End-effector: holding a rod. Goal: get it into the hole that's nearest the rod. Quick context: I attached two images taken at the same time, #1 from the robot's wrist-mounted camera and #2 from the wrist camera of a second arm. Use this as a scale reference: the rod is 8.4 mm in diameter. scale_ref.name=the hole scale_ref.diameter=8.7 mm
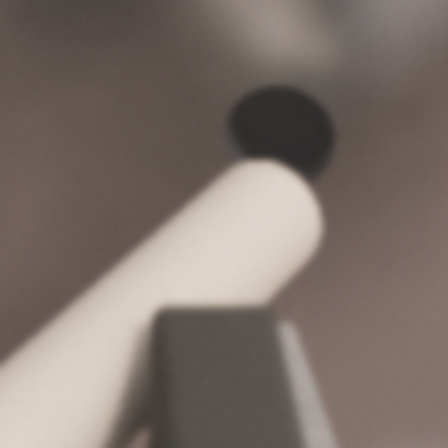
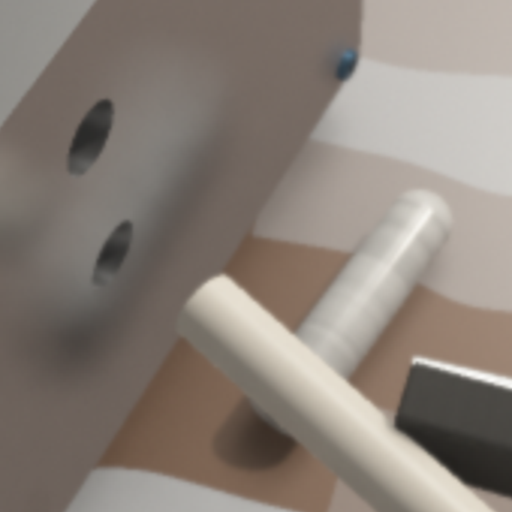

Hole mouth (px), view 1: [279, 137]
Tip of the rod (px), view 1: [265, 217]
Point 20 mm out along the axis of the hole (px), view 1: [253, 245]
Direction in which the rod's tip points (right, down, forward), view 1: [0.47, -0.17, 0.87]
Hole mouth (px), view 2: [112, 254]
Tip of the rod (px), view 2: [203, 305]
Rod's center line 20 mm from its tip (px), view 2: [329, 418]
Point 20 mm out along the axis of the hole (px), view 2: [266, 330]
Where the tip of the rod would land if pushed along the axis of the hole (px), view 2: [114, 261]
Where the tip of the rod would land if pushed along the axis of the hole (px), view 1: [279, 156]
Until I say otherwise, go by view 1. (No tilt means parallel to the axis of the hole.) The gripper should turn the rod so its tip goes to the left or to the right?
So the tip goes to the left.
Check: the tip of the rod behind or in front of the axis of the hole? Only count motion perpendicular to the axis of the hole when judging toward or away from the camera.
Behind
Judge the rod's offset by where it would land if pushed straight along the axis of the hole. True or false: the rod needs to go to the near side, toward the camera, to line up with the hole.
True
